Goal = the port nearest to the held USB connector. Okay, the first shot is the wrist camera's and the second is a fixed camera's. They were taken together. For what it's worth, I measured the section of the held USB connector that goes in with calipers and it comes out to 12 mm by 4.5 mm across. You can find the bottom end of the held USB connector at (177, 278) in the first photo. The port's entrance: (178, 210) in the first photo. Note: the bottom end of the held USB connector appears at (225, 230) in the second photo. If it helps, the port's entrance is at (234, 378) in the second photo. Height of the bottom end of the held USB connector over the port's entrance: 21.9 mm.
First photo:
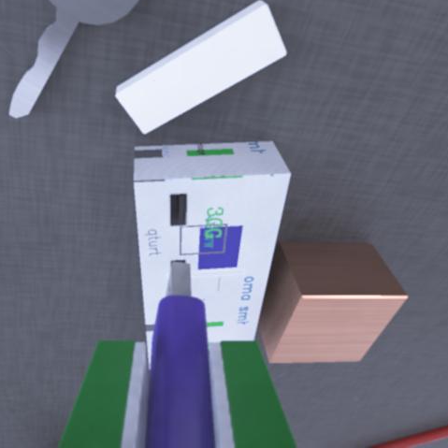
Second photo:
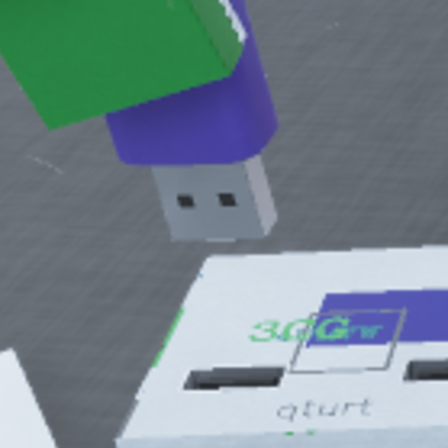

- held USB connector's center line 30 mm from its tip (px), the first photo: (177, 410)
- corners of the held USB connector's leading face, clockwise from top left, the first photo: (172, 260), (190, 262), (182, 296), (165, 294)
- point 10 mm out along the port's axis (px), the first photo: (181, 234)
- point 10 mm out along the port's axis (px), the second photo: (221, 309)
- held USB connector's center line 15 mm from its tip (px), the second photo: (193, 122)
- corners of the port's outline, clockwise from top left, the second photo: (190, 369), (287, 365), (279, 387), (180, 391)
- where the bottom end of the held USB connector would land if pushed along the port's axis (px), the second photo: (255, 385)
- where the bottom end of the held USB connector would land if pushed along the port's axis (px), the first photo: (171, 218)

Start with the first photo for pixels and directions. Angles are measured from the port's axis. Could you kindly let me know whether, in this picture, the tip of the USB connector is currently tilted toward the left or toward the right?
The tip is tilted toward the right.

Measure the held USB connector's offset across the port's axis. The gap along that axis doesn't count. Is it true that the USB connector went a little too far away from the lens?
Yes

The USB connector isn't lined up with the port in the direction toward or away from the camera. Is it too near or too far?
Too far

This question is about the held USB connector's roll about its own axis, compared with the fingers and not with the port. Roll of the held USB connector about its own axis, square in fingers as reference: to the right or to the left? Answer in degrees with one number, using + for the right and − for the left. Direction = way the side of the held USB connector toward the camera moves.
8.6

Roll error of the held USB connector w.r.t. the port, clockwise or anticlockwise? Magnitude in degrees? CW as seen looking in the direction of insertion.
clockwise, 8.6°

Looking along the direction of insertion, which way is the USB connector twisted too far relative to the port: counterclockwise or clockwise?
clockwise

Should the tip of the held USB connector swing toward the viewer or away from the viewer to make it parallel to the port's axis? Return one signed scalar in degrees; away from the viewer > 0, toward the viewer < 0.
-4.2

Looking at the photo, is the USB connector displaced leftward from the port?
Yes

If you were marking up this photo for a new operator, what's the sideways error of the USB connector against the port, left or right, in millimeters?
Left, 2 mm
